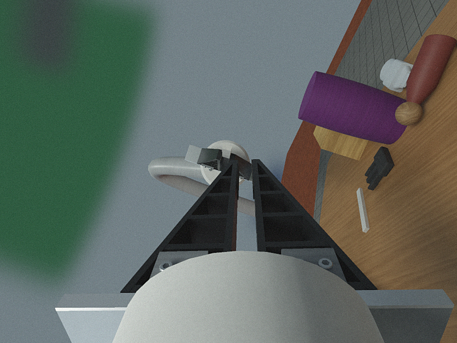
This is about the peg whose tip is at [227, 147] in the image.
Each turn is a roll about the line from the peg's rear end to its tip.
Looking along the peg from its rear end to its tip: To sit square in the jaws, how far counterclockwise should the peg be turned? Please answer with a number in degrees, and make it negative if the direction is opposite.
2
